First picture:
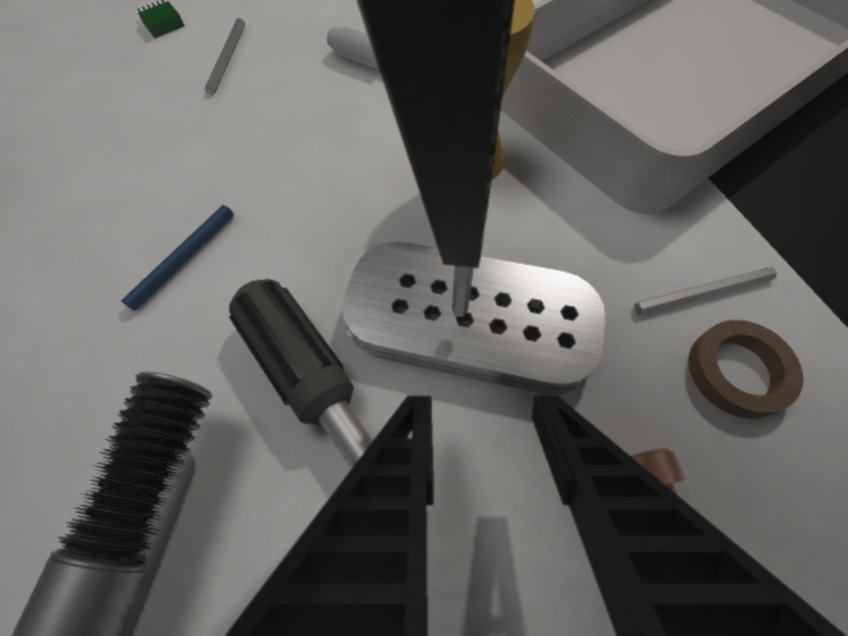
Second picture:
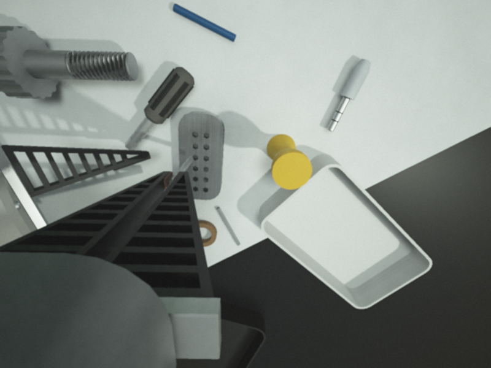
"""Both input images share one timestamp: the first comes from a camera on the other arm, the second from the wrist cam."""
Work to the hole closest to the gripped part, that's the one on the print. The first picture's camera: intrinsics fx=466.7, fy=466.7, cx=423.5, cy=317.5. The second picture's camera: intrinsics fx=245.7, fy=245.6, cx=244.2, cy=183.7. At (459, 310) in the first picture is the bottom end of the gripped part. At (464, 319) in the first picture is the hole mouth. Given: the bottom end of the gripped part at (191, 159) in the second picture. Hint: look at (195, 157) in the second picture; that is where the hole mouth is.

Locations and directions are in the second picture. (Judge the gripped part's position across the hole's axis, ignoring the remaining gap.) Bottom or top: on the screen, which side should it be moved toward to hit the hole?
bottom
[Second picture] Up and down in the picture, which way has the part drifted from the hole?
Up
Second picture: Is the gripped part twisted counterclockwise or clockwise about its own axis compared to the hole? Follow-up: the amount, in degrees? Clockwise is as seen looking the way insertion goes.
counterclockwise, 3°
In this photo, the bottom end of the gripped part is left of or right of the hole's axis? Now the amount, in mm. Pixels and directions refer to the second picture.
left, 1.8 mm
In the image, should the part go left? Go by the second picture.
No
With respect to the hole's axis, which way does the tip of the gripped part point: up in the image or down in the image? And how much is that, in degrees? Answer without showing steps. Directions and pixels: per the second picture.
0°
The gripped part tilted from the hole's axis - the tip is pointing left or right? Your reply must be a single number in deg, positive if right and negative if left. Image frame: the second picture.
+3
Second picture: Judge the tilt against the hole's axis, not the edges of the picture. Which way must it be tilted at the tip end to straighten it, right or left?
left
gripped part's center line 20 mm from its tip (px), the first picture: (462, 277)
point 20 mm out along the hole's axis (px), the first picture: (469, 287)
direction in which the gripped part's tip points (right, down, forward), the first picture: [0.03, 0.41, 0.91]
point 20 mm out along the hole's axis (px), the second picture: (190, 165)
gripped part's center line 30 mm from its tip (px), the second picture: (181, 171)
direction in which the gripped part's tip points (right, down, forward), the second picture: [0.05, -0.40, 0.91]
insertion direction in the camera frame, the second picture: [0.00, -0.41, 0.91]
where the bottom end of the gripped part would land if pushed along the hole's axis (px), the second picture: (193, 155)
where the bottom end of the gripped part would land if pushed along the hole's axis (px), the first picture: (458, 323)
